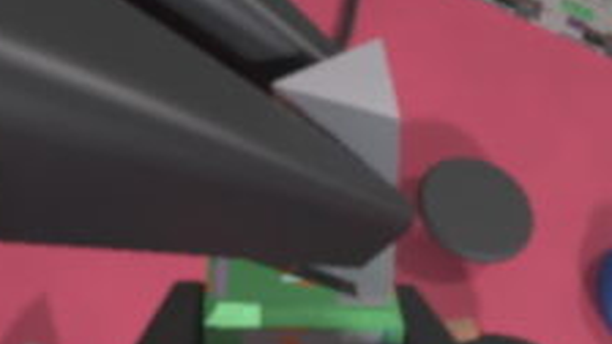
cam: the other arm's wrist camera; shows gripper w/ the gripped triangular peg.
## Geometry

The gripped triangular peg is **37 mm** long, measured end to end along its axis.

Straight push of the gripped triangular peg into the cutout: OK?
Not yet. Swing the gripped triangular peg's rear end 5° right and 16° away from the camera, pivoting on its tip. Shift the gripped triangular peg 6.3 mm left. Then slide it straight in.
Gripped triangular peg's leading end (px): [353, 254]
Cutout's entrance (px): [315, 260]
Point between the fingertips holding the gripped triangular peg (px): [378, 182]
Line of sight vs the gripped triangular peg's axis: 41°
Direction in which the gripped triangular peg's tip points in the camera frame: [0.11, 0.56, 0.82]
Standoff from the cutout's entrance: 1.9 mm
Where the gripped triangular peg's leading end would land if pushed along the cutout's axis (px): [352, 263]
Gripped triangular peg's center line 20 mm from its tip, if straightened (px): [365, 148]
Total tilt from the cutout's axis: 17°
